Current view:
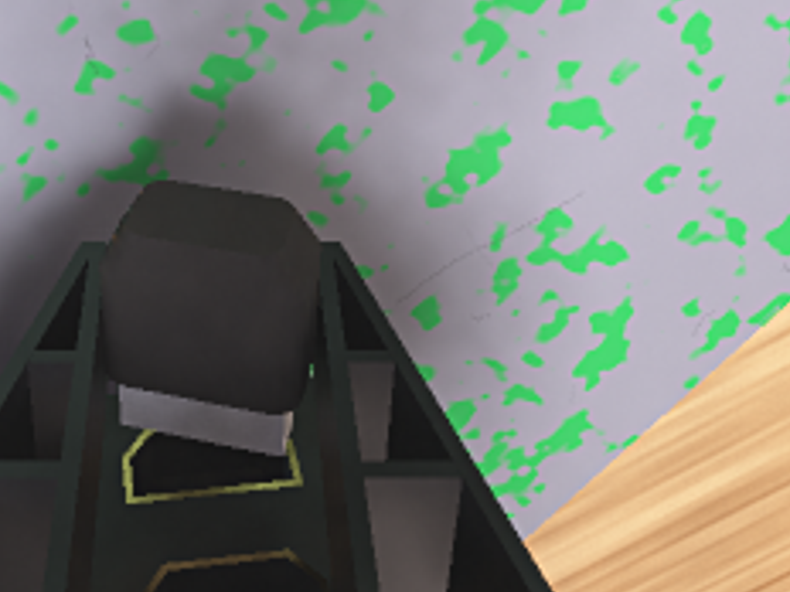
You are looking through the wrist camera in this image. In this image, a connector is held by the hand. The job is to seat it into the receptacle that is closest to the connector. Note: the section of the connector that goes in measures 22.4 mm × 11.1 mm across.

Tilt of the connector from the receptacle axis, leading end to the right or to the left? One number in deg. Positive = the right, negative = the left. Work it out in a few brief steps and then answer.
Leading end at [211, 411]
30 mm back along its center line: [211, 239]
If it were straight, that would be at [211, 239]
The difference has a component of 0.0 px to the right
At about 7.93 px/mm, that's 0.0 / 7.93 = 0.0 mm
Its back end leans asin(0.0 / 30) = 0° that way
Final answer: 0

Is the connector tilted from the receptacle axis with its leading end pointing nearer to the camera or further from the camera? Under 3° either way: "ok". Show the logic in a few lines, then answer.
Leading end at [211, 411]
30 mm back along its center line: [211, 239]
If it were straight, that would be at [211, 239]
The difference has a component of 0.0 px nearer to the camera
At about 4.98 px/mm, that's 0.0 / 4.98 = 0.0 mm
Its back end leans asin(0.0 / 30) = 0° that way
Final answer: ok

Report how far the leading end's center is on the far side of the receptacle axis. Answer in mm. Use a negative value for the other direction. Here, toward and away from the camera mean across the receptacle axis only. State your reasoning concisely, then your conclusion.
Leading end at [211, 411], receptacle at [209, 457]
Gap along the axis ≈ 11.6 mm
Pushed straight in, it lands at [211, 470]
Its miss has a component of 13.4 px nearer to the camera
Scale that way ≈ 5.44 px/mm
Offset = 13.4 / 5.44 = 2.5 mm
Final answer: -2.5

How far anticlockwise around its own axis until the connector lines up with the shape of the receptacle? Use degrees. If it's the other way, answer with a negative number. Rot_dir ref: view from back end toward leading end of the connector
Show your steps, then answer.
Across its leading end, its midline runs from [133, 396] to [291, 427]
Matched to the receptacle, that would run from [129, 420] to [291, 403]
So it's rolled about 23° clockwise
Final answer: 23
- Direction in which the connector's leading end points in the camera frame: [0.00, 0.87, 0.50]
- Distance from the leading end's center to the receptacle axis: 2.5 mm
